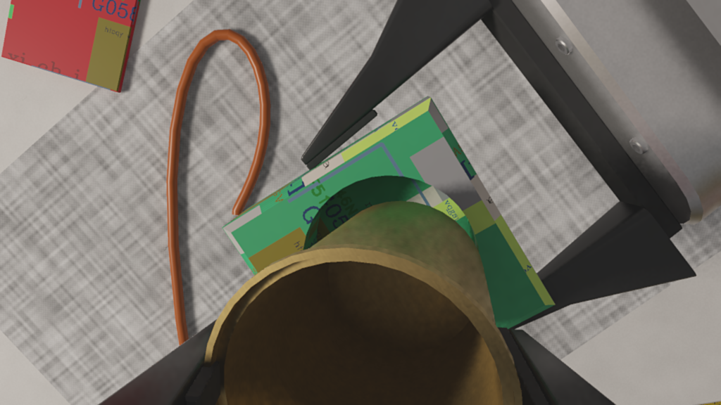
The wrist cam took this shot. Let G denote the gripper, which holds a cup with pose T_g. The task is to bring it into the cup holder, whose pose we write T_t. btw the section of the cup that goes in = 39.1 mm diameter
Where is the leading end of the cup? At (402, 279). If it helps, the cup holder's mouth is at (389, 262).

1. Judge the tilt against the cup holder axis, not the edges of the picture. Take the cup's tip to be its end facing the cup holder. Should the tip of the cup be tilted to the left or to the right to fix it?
The tip should be tilted to the left.

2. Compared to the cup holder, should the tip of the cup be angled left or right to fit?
Left.

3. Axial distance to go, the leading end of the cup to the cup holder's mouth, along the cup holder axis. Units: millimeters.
11.2 mm

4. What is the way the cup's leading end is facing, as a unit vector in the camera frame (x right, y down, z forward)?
[0.21, -0.18, 0.96]

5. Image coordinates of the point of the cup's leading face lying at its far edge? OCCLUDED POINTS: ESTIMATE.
(396, 352)

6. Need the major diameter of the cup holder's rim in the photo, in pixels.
177 px

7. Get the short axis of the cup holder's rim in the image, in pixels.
167 px

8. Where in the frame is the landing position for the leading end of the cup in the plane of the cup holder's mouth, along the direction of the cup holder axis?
(403, 264)

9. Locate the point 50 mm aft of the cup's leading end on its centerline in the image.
(360, 387)

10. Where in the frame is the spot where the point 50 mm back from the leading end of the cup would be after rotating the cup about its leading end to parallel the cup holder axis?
(398, 394)

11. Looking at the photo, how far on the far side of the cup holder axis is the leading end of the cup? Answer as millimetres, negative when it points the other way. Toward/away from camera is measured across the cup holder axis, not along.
0.2

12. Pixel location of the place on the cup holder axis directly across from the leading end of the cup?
(388, 277)

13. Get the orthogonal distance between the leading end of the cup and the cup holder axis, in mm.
3.6 mm
